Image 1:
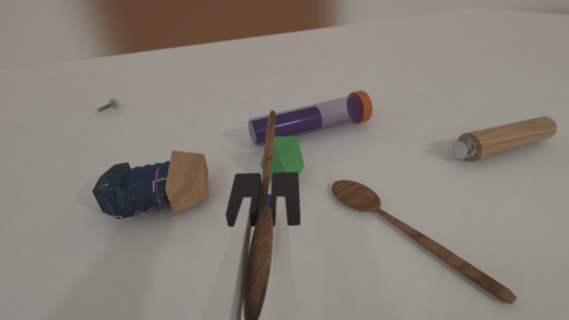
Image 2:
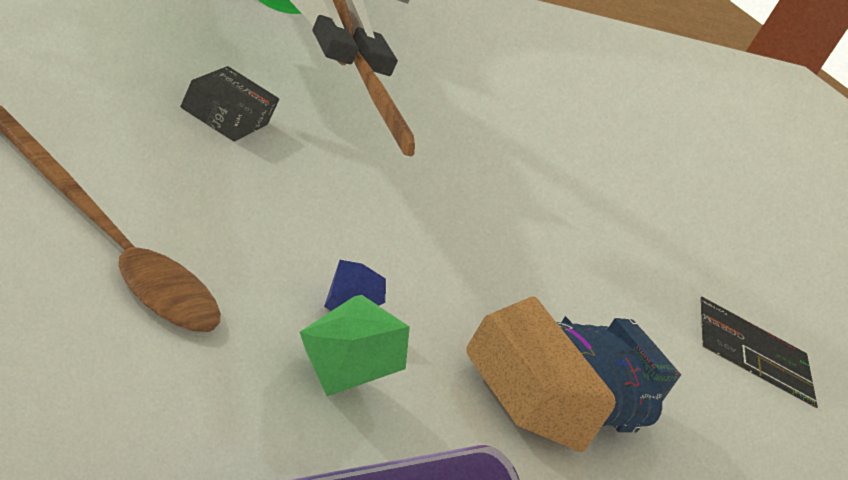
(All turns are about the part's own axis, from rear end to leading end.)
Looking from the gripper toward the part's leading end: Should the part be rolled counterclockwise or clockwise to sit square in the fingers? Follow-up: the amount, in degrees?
Counterclockwise, 20°

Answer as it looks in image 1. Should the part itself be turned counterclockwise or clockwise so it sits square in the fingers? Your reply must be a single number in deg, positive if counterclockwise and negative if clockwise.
20
